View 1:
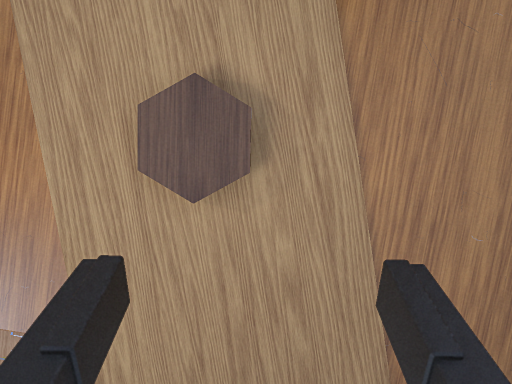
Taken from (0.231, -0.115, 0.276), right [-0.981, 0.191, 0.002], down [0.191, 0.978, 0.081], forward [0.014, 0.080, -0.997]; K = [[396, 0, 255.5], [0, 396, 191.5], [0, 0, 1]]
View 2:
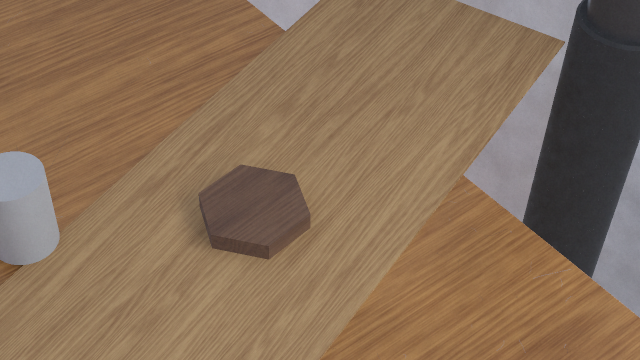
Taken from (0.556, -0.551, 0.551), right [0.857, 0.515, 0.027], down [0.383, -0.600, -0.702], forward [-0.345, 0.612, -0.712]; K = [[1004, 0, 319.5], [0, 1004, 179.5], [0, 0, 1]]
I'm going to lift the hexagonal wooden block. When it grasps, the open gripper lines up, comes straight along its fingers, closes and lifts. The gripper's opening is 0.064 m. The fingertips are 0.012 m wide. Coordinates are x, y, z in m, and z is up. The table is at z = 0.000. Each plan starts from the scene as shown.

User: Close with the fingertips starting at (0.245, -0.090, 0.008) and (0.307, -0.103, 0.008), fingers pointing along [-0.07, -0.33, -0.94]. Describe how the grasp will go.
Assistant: A finger catches its edge, and pushes it aside.

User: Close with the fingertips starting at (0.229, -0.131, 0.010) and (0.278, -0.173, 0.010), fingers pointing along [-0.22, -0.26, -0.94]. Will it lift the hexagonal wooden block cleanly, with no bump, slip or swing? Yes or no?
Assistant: No

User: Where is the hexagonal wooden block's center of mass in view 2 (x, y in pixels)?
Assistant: (254, 210)
